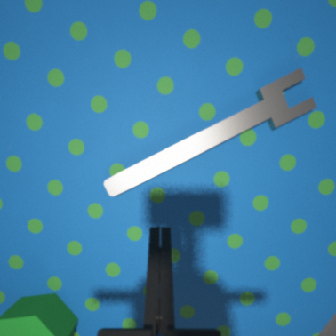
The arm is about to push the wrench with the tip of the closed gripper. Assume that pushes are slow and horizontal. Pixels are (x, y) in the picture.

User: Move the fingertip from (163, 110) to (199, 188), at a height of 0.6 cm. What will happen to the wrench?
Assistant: It slides, and turns counterclockwise by about 30° (seen from above).

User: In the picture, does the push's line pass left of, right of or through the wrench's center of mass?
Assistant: Left of it

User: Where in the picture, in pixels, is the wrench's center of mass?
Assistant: (212, 136)

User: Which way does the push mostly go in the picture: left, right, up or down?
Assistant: down
